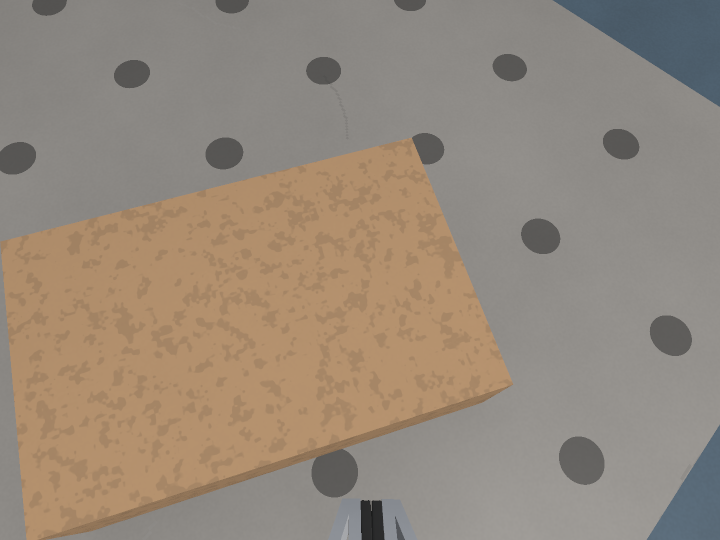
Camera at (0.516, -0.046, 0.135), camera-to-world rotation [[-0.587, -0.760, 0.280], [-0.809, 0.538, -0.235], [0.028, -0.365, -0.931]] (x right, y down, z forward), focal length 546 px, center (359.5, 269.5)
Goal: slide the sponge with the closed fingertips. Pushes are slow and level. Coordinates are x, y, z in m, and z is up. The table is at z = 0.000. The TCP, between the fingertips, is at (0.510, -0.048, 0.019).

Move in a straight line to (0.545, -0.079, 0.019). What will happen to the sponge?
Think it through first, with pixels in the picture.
The push goes from (370, 507) to (387, 285).
In the picture, it goes mostly up.
The center of mass is at (256, 327). Projected to the push's height, it's at (252, 319).
The push's line passes right of the center of mass.
Pushing up, right of the center of mass, turns it counterclockwise.
Answer: It slides, and turns counterclockwise by about 30° (seen from above).

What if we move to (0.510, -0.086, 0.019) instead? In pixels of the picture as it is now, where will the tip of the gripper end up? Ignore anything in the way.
(511, 392)

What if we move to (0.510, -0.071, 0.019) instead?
(459, 436)
